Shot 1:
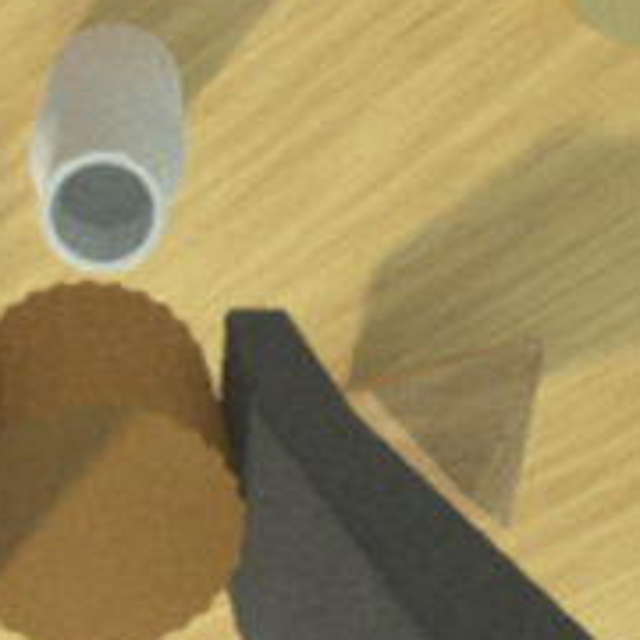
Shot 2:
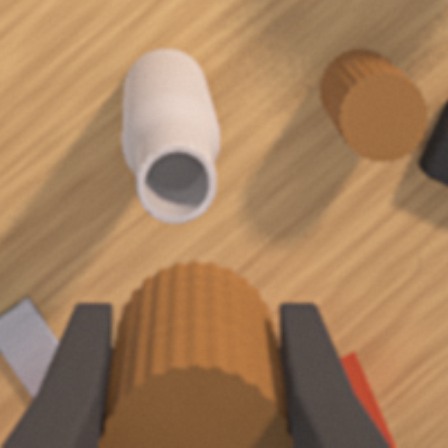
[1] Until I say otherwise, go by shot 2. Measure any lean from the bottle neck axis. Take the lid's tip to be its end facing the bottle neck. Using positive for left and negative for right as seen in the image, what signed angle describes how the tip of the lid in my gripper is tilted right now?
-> -4.2°
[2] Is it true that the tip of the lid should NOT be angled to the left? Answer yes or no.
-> no
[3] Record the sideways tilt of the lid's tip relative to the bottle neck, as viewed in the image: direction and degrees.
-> Right, 4.2°
